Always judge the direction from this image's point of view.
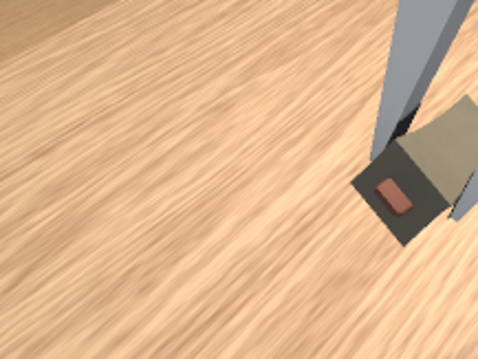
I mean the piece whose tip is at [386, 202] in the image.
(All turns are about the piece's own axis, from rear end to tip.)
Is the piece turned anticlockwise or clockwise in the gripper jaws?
Clockwise
